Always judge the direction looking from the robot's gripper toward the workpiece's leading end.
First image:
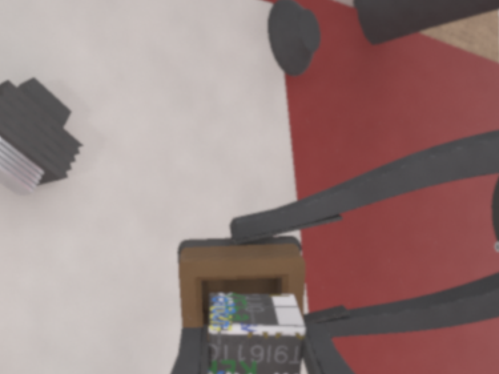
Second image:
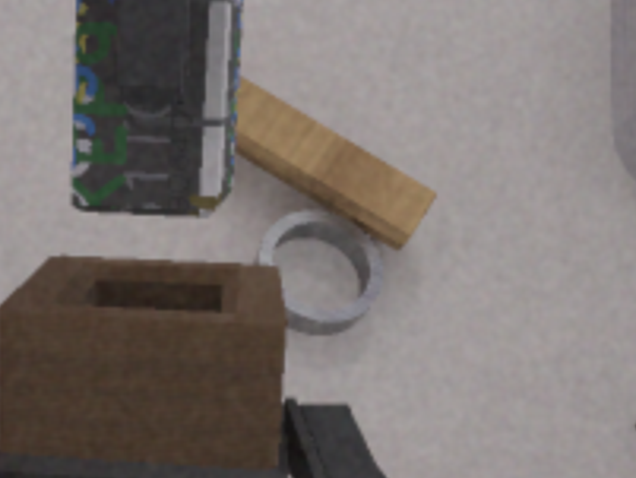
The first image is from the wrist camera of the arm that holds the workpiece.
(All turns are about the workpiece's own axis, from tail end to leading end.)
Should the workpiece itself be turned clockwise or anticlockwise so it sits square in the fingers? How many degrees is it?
3 deg anticlockwise
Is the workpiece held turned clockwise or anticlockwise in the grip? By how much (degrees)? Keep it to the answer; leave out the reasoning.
3 deg clockwise
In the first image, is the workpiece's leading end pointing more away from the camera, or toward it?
away
